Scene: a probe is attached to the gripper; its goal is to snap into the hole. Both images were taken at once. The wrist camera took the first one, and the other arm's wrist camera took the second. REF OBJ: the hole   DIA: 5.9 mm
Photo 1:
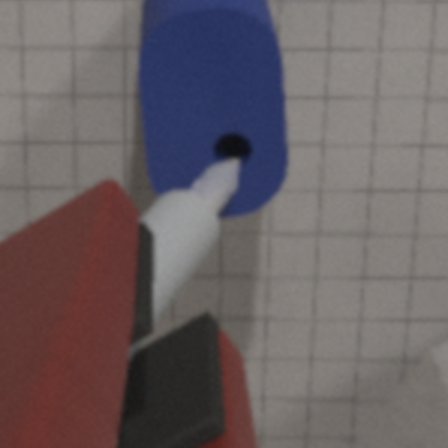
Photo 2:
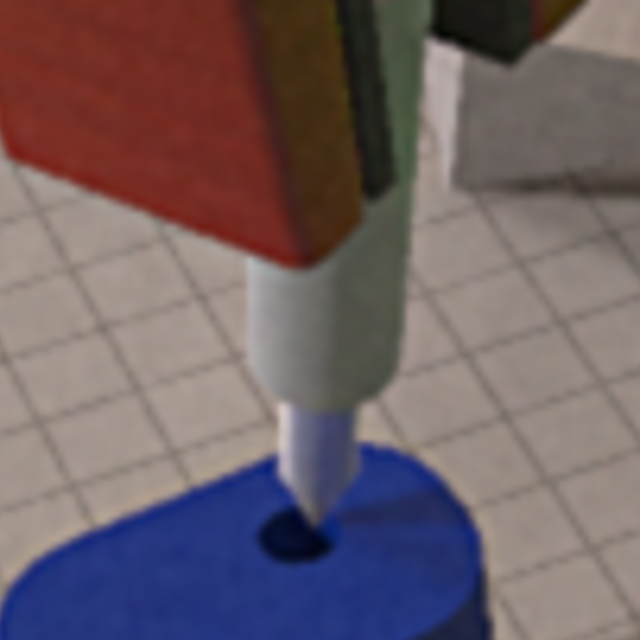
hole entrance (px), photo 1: x=232, y=151
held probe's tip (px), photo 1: x=236, y=161
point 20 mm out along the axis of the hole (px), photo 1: x=239, y=207
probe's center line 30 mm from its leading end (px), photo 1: x=166, y=246
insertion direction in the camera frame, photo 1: [0.01, -0.37, 0.93]
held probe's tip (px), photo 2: x=316, y=518
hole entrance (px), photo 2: x=300, y=534
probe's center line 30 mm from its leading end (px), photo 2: x=327, y=285
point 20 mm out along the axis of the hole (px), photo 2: x=261, y=307
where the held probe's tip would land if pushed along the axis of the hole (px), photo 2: x=317, y=521
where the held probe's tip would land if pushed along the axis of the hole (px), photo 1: x=236, y=160
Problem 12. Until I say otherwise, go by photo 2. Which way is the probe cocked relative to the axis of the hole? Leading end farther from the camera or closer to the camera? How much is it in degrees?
farther, 20°
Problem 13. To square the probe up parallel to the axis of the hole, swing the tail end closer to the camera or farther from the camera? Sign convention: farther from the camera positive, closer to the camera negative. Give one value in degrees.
20
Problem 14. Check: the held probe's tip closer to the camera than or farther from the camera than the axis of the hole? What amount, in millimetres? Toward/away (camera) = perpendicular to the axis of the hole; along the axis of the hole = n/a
farther, 1.0 mm
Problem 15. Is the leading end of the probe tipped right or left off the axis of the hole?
left
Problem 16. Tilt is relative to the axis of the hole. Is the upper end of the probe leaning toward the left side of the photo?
No
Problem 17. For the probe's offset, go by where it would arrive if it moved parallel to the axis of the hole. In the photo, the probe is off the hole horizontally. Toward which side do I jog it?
The left side
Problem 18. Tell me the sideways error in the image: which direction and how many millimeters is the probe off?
Right, 1.3 mm
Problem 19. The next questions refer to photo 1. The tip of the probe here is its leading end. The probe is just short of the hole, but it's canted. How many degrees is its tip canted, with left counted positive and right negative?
-20°
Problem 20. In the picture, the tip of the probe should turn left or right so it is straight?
left
